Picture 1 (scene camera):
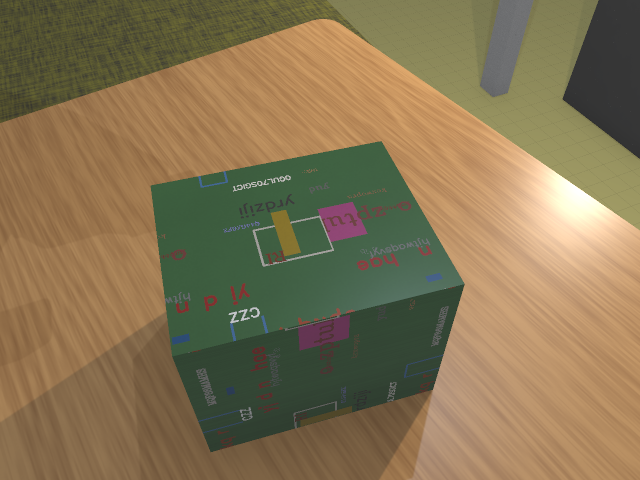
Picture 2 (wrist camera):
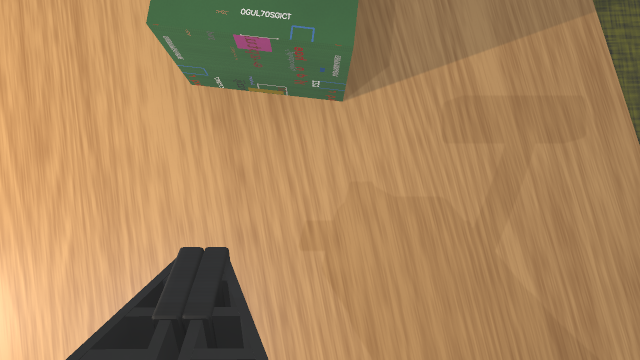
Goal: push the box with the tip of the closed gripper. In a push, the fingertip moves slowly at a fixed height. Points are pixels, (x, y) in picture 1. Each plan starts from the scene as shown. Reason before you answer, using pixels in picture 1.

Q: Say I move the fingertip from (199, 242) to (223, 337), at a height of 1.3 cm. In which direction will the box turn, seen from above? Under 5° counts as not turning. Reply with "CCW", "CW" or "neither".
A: Center of mass: (298, 292)
Looking along the push, its line passes 3.4 cm right of the center of mass.
Pushing on the right turns it counterclockwise.
Answer: CCW

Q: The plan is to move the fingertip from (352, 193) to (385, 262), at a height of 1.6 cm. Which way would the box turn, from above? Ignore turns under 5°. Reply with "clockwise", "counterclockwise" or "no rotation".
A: Center of mass: (298, 292)
Looking along the push, its line passes 4.8 cm left of the center of mass.
Pushing on the left turns it clockwise.
Answer: clockwise
